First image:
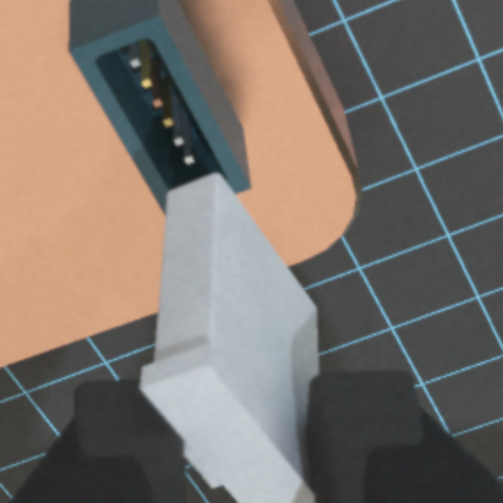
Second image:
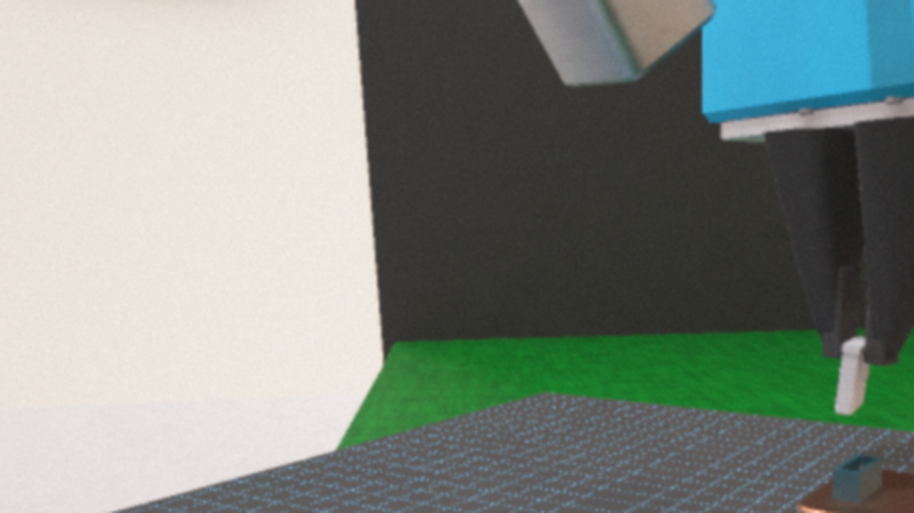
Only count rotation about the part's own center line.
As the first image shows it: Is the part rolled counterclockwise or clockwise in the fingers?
Counterclockwise
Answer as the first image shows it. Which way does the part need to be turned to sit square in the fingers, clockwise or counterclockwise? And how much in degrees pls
30° clockwise
